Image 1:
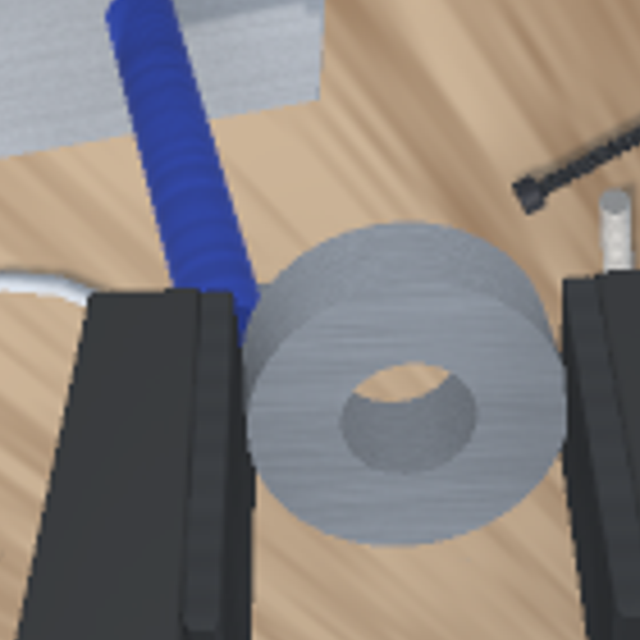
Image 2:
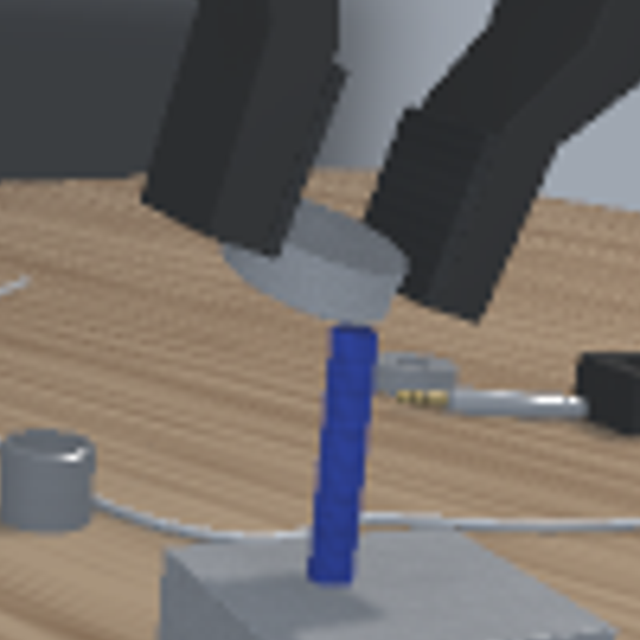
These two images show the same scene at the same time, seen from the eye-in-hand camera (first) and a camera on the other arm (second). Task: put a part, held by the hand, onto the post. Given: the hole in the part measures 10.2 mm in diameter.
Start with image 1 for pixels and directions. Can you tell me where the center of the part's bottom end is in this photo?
(395, 349)
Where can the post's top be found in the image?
(227, 334)
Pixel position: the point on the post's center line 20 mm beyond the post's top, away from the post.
(291, 566)
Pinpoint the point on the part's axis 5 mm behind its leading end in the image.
(404, 394)
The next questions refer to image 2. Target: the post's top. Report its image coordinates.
(355, 329)
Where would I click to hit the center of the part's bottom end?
(303, 281)
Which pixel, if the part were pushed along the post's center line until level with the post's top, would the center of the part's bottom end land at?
(297, 338)
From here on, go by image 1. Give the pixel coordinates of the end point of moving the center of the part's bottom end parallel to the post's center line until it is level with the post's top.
(365, 267)
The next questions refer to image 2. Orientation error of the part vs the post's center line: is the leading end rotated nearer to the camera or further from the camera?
further
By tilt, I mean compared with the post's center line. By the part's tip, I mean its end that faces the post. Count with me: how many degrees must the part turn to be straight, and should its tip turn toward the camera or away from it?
9.4 degrees, toward the camera.
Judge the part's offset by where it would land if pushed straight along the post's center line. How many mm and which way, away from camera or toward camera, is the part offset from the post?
10 mm toward the camera.
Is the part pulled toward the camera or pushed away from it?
pulled
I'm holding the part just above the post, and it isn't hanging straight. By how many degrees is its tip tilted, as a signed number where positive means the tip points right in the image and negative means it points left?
-17.2°
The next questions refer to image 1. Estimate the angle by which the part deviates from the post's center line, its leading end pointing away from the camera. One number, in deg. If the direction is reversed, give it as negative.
18.3
